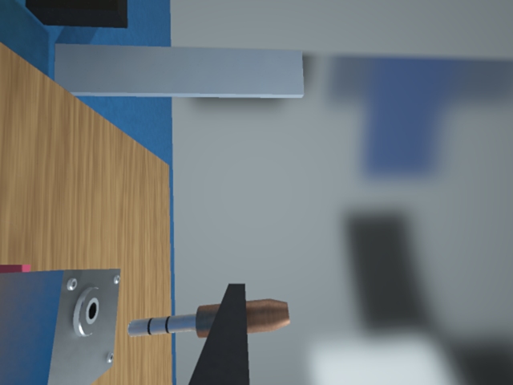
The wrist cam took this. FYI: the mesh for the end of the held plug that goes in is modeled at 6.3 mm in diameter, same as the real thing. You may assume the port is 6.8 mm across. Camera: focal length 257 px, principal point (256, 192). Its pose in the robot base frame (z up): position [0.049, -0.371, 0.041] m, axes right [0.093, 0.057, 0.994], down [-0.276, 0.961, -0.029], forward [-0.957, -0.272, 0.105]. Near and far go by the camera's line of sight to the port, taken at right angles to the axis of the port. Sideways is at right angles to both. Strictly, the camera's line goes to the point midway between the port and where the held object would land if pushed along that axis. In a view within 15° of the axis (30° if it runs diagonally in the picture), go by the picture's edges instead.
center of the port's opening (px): (92, 310)
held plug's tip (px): (130, 328)
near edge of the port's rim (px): (88, 310)
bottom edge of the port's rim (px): (91, 319)
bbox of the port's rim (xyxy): [88, 302, 96, 319]
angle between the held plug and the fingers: 89°
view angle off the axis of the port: 65°
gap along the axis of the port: 17.7 mm
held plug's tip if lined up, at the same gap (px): (134, 307)
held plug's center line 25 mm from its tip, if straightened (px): (190, 323)
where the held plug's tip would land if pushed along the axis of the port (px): (85, 331)
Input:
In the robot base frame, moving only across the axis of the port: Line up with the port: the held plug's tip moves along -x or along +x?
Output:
-x
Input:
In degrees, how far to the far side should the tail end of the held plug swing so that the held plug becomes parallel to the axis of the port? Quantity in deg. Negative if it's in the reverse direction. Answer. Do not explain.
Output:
10
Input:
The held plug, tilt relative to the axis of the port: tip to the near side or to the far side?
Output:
far side
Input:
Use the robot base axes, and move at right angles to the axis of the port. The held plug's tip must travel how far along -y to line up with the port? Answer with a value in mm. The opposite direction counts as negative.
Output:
7.5
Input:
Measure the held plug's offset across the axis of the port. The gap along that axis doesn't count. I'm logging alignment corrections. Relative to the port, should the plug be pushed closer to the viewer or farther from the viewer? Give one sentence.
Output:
It should be pushed farther from the viewer.
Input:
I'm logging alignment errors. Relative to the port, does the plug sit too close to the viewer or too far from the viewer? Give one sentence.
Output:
It sits too close to the viewer.
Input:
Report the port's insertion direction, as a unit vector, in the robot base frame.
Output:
[0.00, 0.00, -1.00]
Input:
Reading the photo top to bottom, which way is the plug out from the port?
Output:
Toward the bottom
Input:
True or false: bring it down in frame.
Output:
False
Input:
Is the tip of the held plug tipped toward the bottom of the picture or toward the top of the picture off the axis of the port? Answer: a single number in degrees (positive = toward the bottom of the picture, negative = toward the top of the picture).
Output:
1
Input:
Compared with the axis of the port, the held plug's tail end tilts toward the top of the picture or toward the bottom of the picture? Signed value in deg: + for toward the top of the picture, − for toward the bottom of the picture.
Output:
1
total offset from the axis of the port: 8.5 mm
